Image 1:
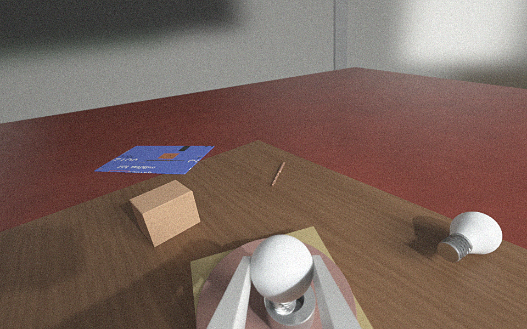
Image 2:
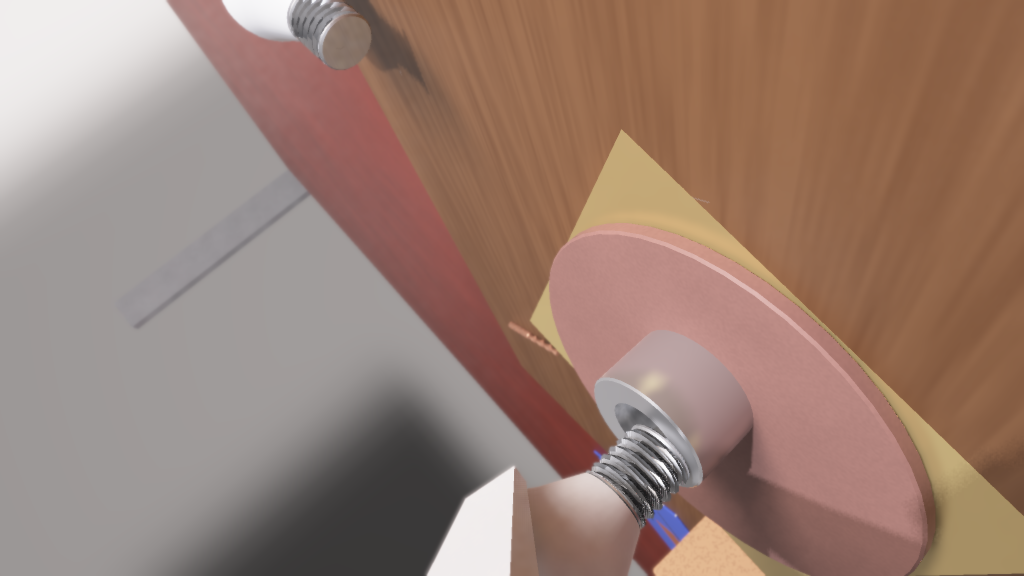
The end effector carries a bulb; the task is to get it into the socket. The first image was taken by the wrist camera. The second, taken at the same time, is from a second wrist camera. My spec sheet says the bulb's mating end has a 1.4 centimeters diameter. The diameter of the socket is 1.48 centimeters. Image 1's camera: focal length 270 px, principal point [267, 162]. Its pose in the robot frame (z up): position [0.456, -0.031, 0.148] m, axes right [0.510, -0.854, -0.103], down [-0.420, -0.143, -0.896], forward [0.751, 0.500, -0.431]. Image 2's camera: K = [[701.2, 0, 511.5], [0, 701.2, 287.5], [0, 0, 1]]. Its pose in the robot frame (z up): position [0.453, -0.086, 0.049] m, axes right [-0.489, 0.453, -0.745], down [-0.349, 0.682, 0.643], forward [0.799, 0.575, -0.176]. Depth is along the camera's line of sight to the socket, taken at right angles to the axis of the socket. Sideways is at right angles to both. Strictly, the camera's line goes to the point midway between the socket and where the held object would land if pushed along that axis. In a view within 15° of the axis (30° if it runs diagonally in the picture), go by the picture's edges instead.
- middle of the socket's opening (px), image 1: [289, 297]
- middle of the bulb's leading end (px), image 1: [282, 301]
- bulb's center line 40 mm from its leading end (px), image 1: [281, 254]
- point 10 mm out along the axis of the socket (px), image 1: [289, 287]
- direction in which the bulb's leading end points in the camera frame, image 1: [0.04, 0.80, 0.60]
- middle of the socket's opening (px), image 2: [644, 434]
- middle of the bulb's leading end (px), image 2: [661, 451]
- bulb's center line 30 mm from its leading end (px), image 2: [545, 568]
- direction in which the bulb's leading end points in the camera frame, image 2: [0.73, -0.58, 0.36]
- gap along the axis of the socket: 0.2 mm
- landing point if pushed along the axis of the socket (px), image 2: [661, 450]
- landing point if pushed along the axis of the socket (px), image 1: [282, 302]
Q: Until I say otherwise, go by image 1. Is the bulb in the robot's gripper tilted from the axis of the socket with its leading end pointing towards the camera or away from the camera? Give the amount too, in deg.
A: 0°
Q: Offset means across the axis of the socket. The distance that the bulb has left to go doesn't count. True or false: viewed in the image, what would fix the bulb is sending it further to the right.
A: True
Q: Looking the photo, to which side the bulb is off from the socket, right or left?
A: Left
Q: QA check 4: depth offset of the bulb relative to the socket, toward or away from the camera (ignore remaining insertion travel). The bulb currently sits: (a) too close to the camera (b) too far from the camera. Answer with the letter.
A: a
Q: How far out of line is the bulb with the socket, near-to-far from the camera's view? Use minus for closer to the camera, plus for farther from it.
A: -2.3 mm
